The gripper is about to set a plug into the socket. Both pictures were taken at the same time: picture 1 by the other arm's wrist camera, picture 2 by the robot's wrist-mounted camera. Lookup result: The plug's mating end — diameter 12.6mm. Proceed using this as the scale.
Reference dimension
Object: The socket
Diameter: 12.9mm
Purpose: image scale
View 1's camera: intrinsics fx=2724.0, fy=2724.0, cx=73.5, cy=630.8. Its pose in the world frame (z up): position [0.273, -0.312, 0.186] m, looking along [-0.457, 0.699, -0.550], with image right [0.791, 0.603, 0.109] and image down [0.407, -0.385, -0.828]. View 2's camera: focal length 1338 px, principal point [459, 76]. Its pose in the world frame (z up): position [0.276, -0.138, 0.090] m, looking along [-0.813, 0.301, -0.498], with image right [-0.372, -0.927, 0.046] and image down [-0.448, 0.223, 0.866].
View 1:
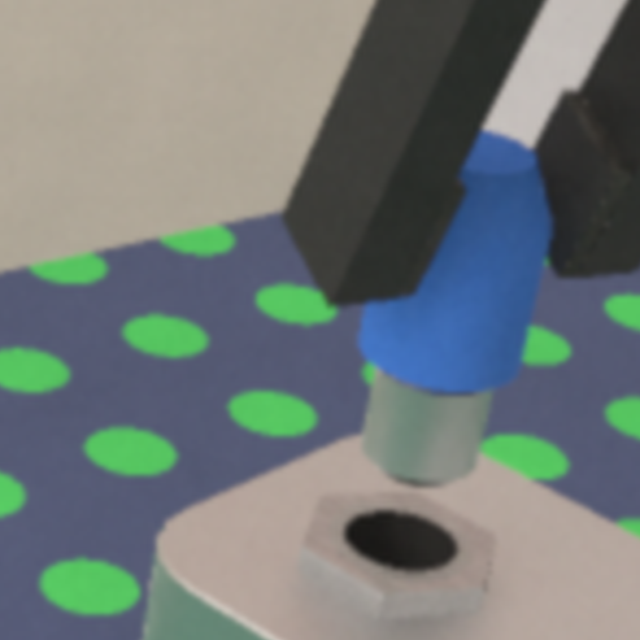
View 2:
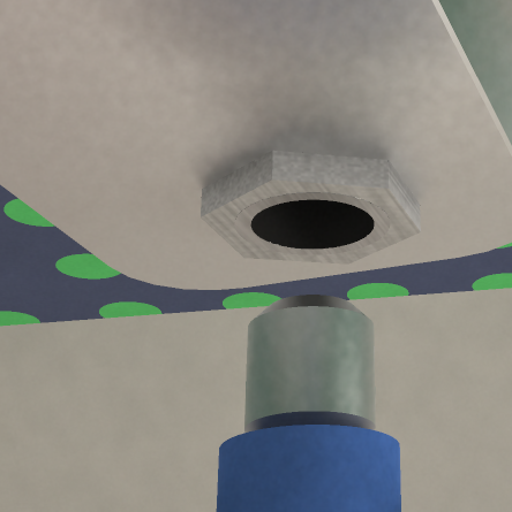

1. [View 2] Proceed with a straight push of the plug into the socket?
Yes. It's lined up and straight, so push it straight in.
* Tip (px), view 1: [416, 467]
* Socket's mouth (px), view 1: [400, 540]
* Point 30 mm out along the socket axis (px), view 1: [451, 295]
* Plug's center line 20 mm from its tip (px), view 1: [450, 301]
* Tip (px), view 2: [311, 310]
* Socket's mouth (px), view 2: [312, 225]
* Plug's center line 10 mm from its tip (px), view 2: [310, 407]
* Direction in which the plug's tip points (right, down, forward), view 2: [-0.05, -0.87, 0.50]
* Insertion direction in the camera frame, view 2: [-0.05, -0.87, 0.50]
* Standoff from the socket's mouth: 9 mm
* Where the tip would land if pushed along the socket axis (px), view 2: [312, 225]
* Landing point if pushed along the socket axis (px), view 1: [400, 540]
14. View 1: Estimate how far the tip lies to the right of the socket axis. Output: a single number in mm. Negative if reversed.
0
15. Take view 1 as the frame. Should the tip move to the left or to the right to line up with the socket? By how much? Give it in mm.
0 mm
